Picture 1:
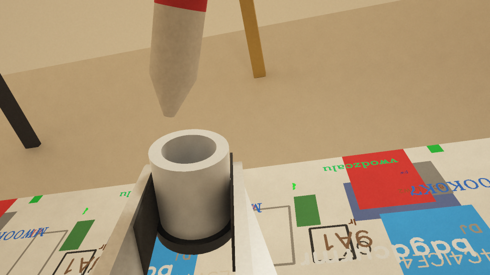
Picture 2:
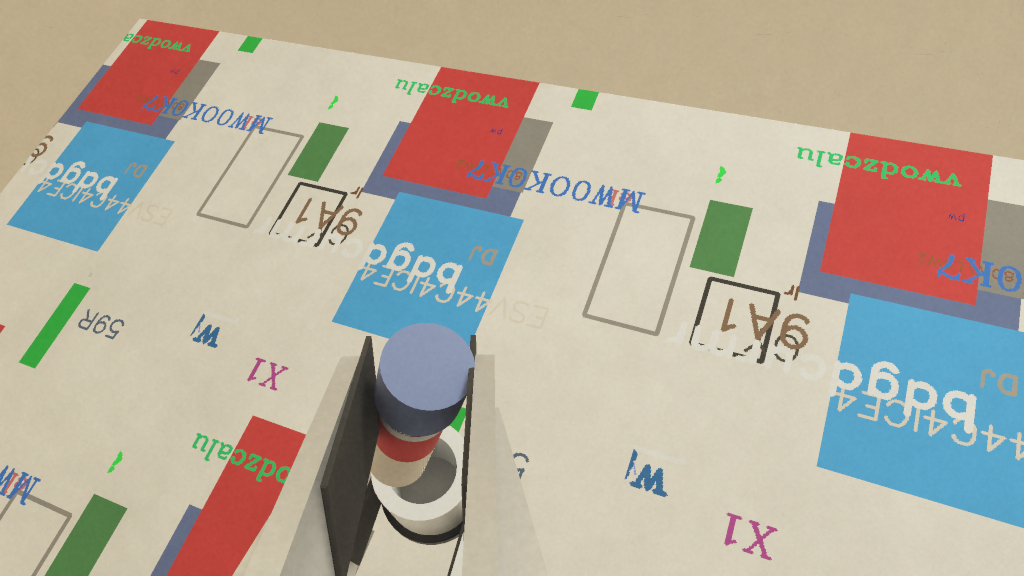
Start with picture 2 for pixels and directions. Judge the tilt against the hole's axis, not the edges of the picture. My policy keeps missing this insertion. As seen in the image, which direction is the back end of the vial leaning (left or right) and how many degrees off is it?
Right, 13 degrees
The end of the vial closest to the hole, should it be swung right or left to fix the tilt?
It should be swung right.
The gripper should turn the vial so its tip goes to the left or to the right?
So the tip goes to the right.
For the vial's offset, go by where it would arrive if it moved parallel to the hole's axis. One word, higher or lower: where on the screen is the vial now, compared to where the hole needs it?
lower
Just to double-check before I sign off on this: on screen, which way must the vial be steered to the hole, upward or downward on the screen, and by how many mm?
Upward, 3 mm
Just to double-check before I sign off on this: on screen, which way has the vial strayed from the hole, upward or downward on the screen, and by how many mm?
Downward, 3 mm
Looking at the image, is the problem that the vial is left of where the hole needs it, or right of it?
It's left of it.
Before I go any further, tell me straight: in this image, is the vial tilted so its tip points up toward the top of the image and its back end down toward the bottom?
No
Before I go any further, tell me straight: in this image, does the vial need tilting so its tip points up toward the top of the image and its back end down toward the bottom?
Yes
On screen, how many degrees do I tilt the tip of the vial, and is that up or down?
5°, up
